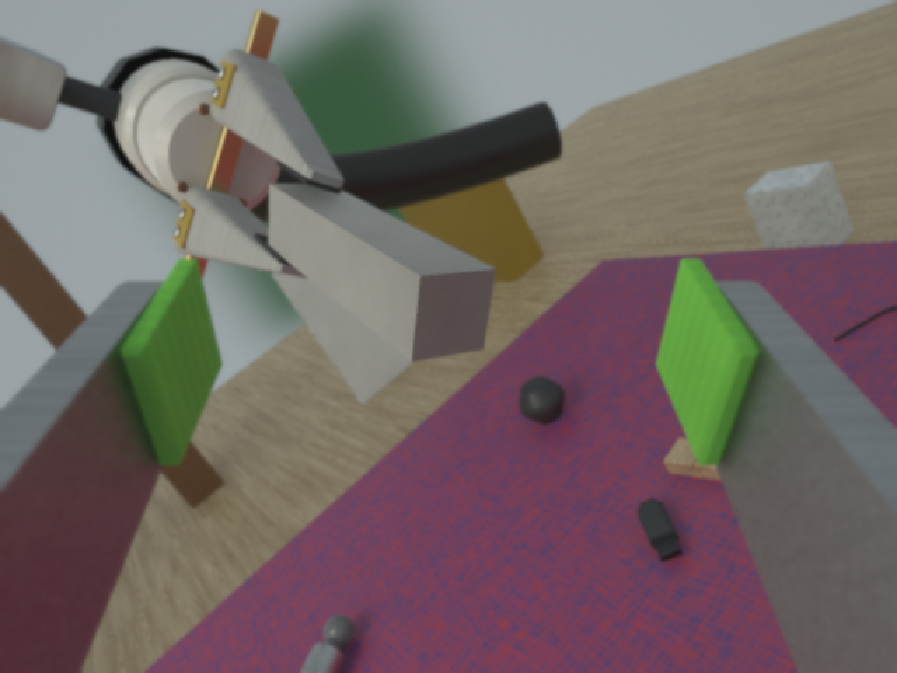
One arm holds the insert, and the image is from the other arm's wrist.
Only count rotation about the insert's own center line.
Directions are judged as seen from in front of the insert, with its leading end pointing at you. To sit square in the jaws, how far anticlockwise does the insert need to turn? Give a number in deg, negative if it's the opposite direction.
-17
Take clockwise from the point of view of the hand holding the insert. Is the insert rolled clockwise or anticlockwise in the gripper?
Clockwise
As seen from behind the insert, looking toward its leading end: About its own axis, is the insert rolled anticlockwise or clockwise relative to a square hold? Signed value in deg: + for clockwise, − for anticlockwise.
17
